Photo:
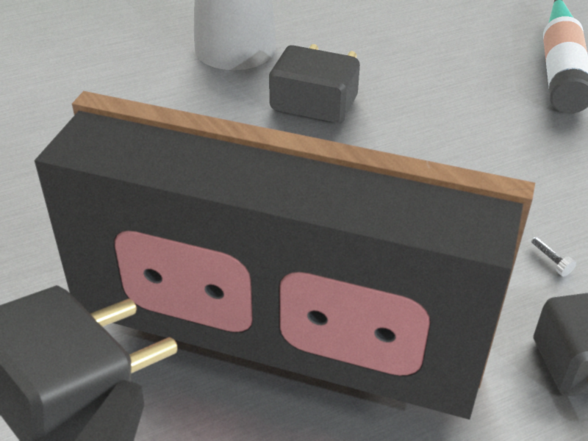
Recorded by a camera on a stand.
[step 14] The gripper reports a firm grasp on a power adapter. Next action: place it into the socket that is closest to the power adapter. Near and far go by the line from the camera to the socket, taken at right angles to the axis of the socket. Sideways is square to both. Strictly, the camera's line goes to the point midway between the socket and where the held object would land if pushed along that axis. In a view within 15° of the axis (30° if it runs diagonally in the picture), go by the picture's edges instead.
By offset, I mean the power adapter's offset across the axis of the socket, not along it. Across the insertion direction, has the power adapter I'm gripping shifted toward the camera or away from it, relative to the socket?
It has shifted toward the camera.
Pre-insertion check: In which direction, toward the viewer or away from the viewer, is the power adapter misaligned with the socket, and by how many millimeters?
Toward the viewer, 4 mm
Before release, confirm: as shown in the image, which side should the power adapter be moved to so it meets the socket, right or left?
Right
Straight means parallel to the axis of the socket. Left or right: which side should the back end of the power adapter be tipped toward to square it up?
Right
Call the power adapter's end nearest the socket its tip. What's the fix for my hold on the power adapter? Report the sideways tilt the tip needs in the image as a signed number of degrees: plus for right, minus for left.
-33°
